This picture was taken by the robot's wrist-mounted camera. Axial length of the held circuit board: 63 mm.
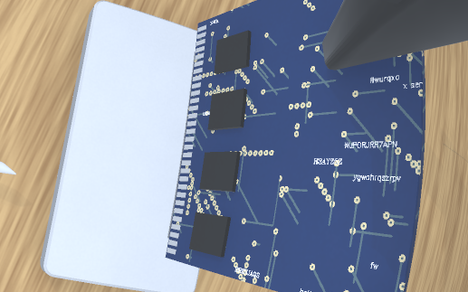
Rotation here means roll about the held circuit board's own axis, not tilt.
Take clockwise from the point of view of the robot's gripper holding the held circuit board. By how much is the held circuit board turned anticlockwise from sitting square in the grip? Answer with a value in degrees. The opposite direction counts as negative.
-11

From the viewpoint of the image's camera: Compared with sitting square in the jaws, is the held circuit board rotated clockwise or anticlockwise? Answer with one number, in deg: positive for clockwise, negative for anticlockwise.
11

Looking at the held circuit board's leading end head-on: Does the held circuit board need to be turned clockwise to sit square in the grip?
yes

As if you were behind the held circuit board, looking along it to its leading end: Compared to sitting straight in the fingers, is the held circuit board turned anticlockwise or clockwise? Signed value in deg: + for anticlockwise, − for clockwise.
-11
